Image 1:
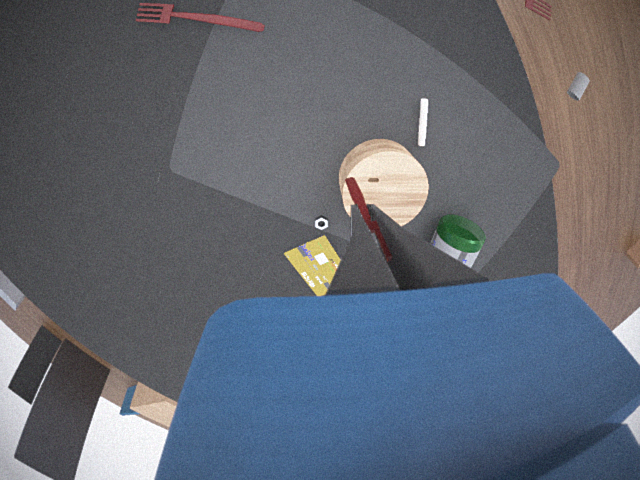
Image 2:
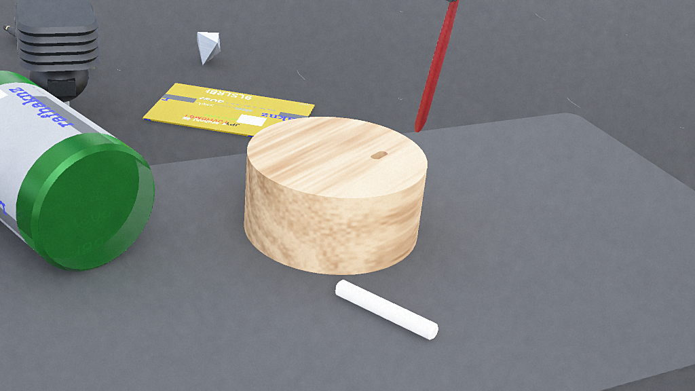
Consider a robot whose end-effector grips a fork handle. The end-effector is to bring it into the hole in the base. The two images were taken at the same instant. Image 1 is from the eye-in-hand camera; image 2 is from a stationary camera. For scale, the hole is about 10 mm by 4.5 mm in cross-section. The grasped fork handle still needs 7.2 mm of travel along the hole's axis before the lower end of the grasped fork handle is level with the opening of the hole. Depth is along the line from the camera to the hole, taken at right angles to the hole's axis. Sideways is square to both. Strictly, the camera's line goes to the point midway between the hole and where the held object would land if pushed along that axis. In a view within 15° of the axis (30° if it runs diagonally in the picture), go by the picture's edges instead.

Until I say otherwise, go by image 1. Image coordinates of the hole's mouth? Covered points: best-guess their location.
(373, 180)

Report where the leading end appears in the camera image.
(349, 178)

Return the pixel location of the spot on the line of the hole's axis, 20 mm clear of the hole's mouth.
(378, 190)

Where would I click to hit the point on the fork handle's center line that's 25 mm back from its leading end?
(353, 187)

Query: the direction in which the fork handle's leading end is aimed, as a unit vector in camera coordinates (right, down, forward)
[-0.02, -0.43, 0.90]

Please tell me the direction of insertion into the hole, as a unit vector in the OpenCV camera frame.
[-0.03, -0.55, 0.83]

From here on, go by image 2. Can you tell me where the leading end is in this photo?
(418, 130)

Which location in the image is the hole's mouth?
(379, 155)

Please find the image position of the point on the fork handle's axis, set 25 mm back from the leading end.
(431, 82)

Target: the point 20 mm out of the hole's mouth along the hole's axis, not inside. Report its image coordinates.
(383, 114)

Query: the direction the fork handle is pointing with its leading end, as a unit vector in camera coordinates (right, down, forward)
[-0.20, 0.82, 0.54]

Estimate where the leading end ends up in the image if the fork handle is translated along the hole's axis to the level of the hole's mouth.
(416, 144)

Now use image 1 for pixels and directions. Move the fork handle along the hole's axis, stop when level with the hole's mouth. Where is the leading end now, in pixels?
(348, 175)

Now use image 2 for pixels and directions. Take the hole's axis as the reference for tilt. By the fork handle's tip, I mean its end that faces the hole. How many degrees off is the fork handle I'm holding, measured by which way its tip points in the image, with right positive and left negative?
-7.0°

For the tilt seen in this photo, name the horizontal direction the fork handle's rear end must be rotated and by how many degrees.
Left, 7.0°

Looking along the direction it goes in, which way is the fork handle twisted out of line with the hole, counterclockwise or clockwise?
It's twisted 9.0° counterclockwise out of line.

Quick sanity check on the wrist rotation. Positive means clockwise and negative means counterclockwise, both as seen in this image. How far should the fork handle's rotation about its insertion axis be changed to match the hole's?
9.0°

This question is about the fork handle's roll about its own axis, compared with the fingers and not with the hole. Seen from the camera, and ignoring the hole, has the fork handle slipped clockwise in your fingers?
No

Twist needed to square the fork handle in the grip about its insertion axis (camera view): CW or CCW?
CW

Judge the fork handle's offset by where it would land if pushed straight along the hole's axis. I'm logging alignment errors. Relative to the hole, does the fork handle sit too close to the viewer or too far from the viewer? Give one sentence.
It sits too far from the viewer.

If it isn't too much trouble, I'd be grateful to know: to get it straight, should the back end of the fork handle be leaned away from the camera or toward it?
Away
